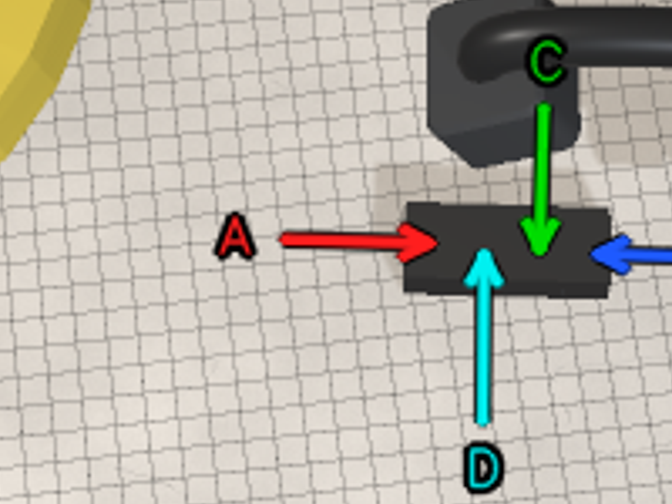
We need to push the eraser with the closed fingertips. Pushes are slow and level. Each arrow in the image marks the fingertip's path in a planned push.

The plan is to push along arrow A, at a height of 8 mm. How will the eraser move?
It slides along with almost no turn.
